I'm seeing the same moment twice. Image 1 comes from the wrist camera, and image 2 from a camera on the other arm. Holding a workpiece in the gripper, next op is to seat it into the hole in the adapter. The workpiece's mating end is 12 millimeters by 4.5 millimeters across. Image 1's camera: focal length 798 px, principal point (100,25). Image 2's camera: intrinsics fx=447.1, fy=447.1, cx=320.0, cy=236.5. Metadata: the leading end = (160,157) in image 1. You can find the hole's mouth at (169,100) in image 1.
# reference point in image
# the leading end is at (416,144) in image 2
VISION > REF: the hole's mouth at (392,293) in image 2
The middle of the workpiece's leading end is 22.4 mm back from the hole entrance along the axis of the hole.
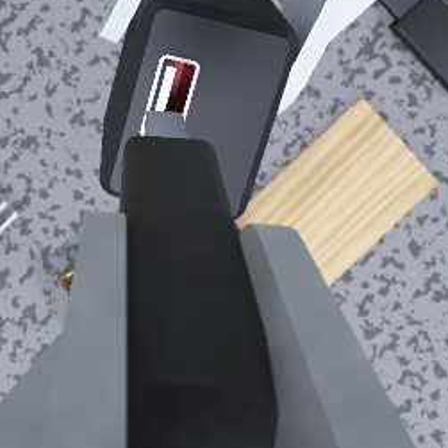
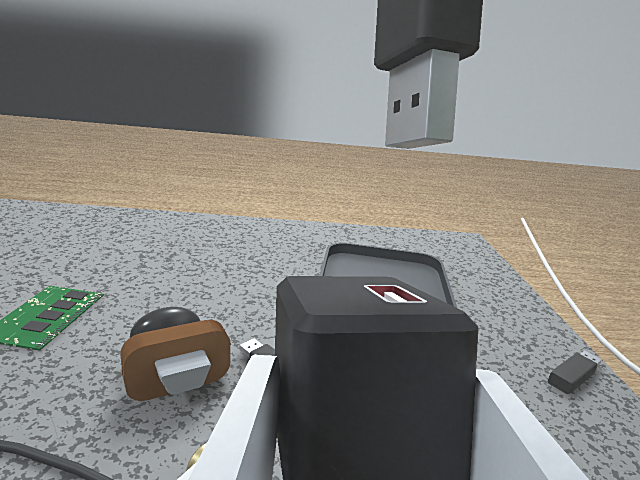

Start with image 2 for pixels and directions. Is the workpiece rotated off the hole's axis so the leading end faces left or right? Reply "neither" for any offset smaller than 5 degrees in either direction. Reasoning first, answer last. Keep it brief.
Leading end at (416,144)
10 mm back along its center line: (421,75)
If it were straight, that would be at (419,75)
The difference has a component of 1.6 px right
At about 6.98 px/mm, that's 1.6 / 6.98 = 0.2 mm
Its tail end leans asin(0.2 / 10) = 1° that way, so its leading end points left
Final answer: neither

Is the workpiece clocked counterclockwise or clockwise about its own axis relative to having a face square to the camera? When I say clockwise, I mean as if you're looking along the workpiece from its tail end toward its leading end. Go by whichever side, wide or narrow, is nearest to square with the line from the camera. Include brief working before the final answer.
Across its leading end, its midline runs from (403,143) to (429,145)
Square to the camera, that would run from (401,144) to (432,145)
So it's rolled about 31° counterclockwise
Final answer: counterclockwise

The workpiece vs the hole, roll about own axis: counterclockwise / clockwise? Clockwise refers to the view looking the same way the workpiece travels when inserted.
counterclockwise
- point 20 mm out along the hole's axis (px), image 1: (178,157)
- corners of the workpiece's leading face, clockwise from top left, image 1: (145,109), (183,112), (174,204), (138,201)
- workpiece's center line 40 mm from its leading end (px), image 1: (181,373)
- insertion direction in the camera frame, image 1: [0.03, -0.26, 0.96]
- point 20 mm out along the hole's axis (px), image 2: (398,160)
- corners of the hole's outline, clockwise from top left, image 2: (366,286), (395,286), (424,302), (390,302)
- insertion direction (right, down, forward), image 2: [-0.03, 1.00, 0.06]
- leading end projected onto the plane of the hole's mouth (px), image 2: (409,293)
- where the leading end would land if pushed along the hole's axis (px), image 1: (153,93)

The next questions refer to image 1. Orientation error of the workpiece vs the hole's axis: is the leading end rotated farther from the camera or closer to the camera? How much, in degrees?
farther, 2 degrees

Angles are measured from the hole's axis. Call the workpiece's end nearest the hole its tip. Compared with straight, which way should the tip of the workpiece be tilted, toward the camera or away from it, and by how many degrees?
Toward the camera, 2°
